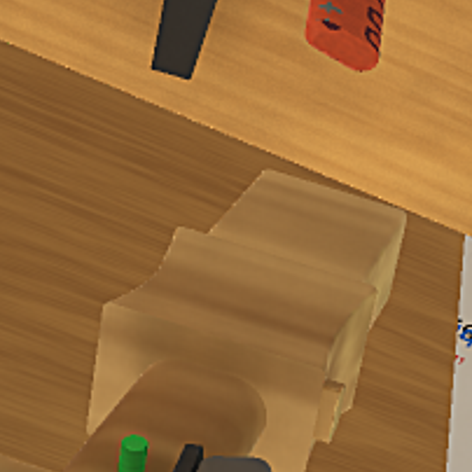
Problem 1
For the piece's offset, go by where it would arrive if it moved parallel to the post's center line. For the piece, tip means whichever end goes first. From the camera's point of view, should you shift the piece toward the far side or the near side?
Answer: The near side
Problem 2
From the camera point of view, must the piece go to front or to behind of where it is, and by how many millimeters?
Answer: To front, 9.0 mm
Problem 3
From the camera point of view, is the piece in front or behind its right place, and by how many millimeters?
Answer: Behind, 9.0 mm
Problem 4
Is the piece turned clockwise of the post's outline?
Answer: No.
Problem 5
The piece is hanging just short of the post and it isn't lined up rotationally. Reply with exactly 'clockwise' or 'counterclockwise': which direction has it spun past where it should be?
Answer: counterclockwise
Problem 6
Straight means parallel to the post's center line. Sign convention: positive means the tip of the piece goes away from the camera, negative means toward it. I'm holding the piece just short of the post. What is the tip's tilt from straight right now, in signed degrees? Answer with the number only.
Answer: 18
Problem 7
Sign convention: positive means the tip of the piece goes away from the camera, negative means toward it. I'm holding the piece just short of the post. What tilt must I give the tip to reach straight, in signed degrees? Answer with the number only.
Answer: -18
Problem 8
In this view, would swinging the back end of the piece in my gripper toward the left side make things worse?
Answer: Yes
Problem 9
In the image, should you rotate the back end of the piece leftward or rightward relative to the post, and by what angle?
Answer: Rightward, 14°
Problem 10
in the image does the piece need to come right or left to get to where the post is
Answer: left
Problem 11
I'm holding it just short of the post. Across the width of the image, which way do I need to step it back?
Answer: To the left.
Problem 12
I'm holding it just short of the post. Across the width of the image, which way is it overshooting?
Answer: To the right.
